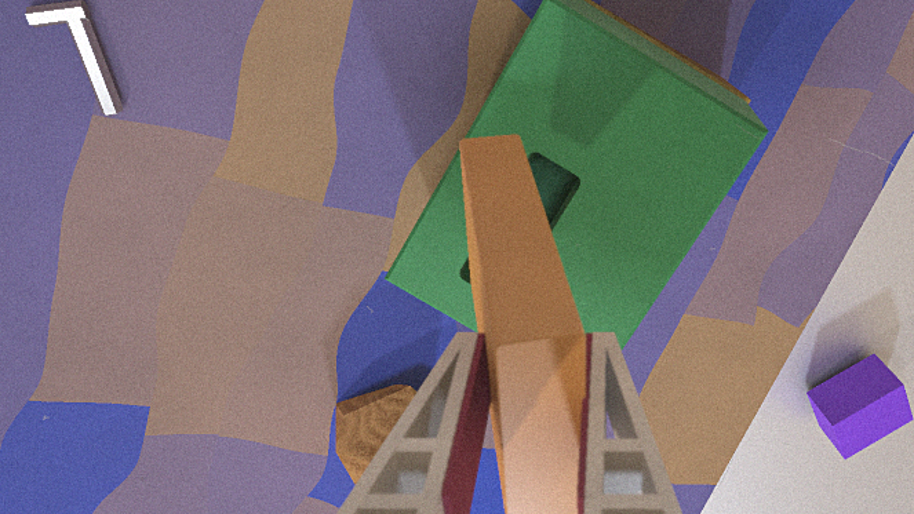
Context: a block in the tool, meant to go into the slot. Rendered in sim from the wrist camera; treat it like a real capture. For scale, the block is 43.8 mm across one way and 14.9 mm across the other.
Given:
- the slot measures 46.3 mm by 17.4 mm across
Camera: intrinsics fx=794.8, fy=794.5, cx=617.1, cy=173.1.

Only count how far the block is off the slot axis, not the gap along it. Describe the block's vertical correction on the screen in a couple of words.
Move it down
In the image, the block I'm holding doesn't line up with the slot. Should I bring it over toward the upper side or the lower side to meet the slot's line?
lower
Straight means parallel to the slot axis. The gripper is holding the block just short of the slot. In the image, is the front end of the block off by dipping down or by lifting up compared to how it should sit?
up
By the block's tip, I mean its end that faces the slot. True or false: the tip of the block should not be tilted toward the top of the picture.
True
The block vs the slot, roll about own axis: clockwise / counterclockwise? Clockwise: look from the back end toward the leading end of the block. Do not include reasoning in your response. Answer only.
counterclockwise
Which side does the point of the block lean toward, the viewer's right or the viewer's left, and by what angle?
The viewer's left, 17°
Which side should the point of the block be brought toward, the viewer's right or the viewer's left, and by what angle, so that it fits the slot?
The viewer's right, 17°
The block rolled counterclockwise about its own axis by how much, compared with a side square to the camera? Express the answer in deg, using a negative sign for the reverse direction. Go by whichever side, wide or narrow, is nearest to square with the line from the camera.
-8
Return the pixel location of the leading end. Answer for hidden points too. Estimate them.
(494, 212)
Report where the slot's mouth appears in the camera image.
(518, 228)
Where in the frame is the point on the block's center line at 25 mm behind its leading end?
(506, 266)
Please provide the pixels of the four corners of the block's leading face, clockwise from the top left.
(459, 138), (520, 133), (526, 278), (471, 285)
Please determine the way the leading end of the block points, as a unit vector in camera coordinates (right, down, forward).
[-0.24, -0.46, 0.85]
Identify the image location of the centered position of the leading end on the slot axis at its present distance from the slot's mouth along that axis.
(499, 261)
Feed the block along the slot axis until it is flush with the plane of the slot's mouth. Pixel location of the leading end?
(514, 185)
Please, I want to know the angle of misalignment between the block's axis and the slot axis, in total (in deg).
23 deg
